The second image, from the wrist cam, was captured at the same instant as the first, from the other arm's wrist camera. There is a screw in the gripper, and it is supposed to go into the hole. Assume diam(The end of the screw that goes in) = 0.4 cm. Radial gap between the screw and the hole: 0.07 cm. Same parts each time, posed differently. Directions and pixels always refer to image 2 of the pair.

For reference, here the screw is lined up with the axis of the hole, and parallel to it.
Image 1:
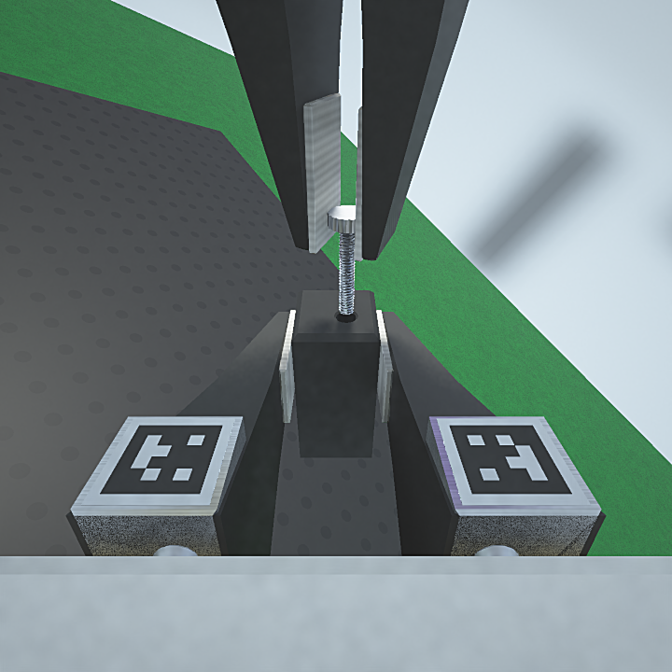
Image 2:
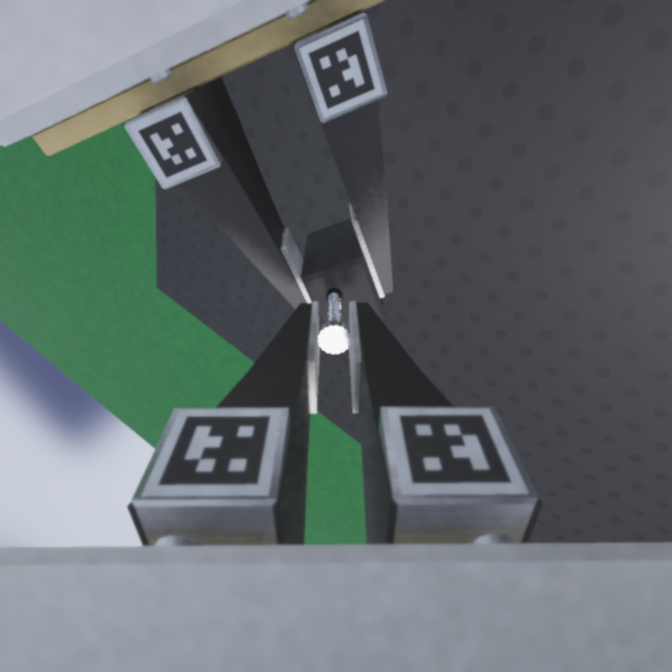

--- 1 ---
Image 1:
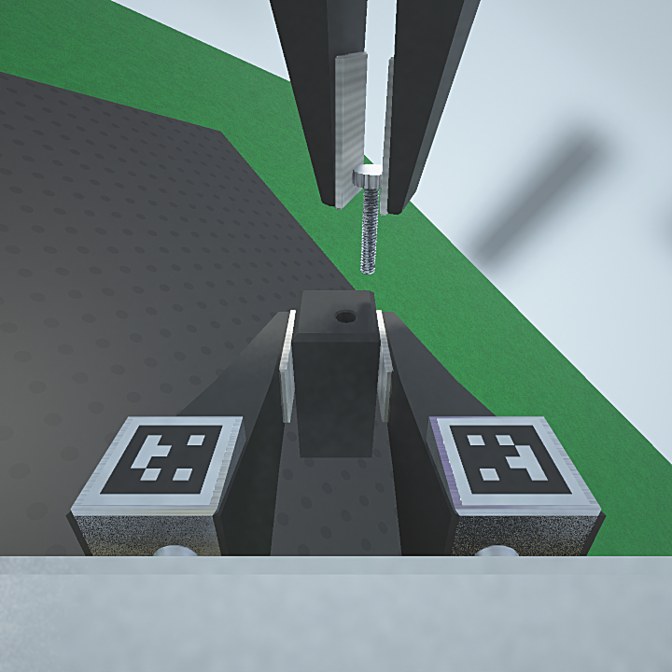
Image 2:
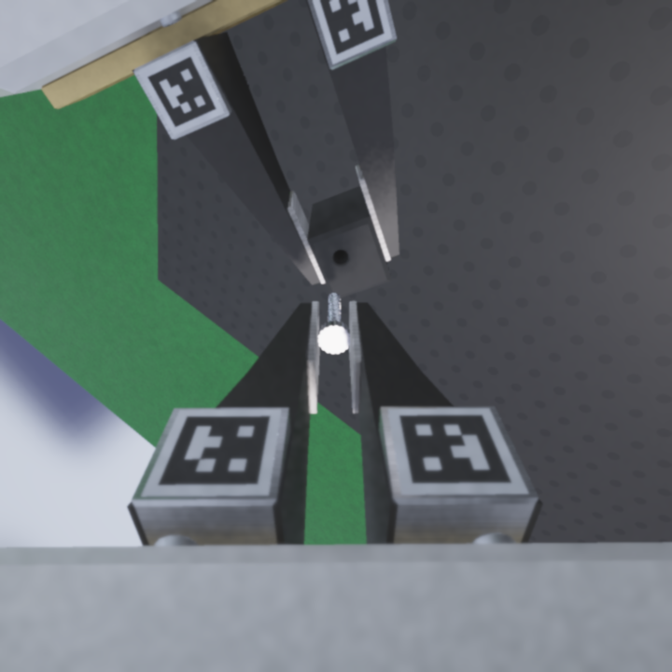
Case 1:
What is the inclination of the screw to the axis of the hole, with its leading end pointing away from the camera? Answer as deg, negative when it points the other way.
0
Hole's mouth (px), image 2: (340, 257)
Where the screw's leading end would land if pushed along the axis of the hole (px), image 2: (334, 287)
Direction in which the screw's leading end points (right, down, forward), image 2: [-0.01, -0.52, 0.85]
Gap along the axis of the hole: 0.86 cm
